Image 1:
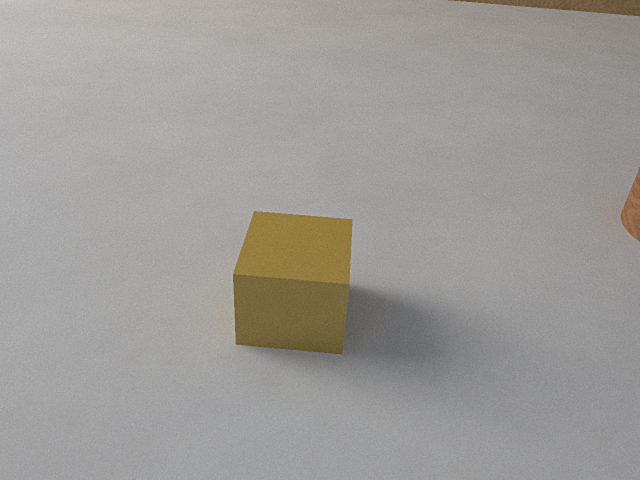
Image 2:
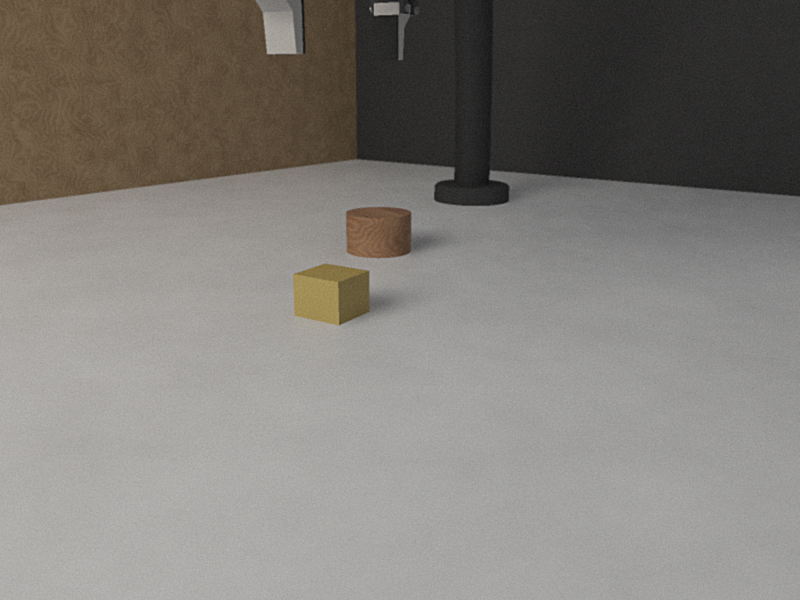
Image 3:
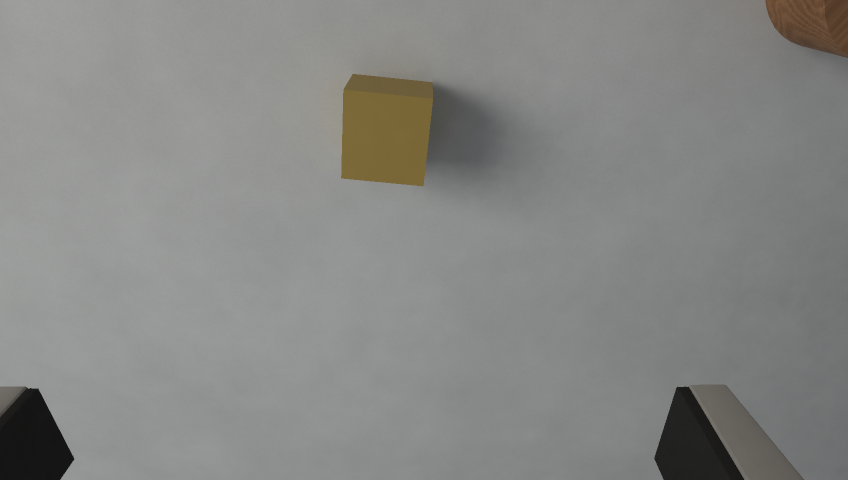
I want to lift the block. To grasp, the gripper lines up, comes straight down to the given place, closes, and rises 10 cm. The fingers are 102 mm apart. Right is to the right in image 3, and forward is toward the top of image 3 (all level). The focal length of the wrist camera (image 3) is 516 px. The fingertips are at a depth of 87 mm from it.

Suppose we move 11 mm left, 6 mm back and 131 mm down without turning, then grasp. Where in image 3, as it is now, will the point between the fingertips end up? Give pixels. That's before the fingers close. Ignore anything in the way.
[370, 168]

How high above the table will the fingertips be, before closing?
20 mm

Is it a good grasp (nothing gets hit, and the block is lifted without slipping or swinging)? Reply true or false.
true

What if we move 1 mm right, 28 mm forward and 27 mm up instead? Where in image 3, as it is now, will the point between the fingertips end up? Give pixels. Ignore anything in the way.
[316, 445]

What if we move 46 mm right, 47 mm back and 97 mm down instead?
[518, 304]

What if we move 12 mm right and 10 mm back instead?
[431, 461]

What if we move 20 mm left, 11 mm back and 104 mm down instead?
[339, 211]

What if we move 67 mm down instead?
[386, 233]

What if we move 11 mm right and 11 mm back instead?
[422, 466]

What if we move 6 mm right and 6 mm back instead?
[394, 449]
